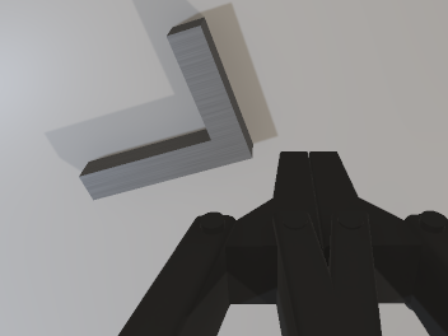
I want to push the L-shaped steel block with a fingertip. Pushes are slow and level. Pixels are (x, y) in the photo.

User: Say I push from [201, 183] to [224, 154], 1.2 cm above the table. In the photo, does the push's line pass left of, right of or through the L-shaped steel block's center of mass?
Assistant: Right of it

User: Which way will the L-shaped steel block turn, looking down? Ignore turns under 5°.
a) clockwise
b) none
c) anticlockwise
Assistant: c
